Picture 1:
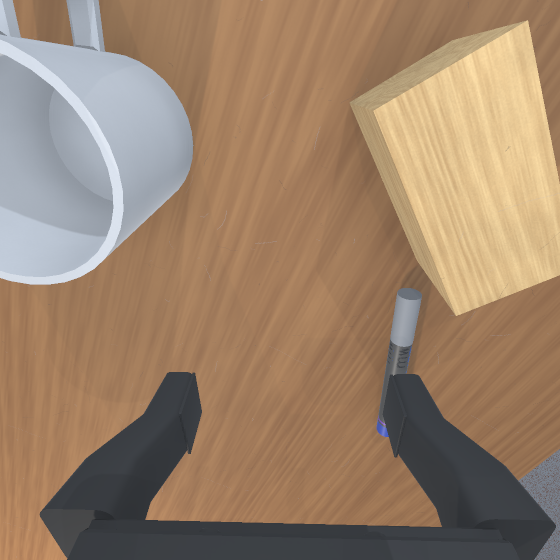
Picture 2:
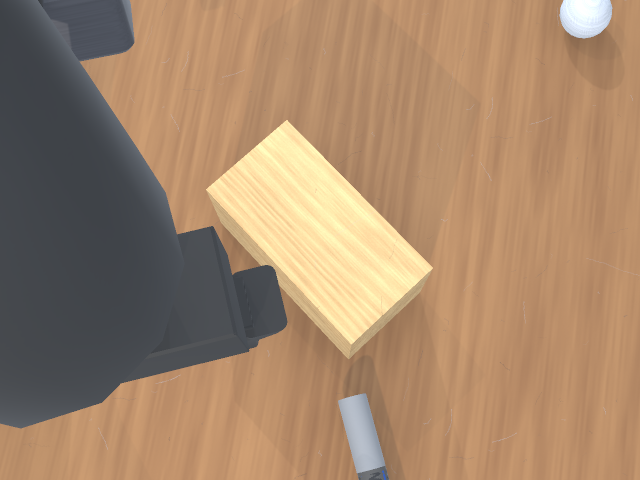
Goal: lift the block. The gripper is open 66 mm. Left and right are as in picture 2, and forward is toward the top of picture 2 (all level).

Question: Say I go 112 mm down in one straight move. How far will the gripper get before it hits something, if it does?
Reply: All the way
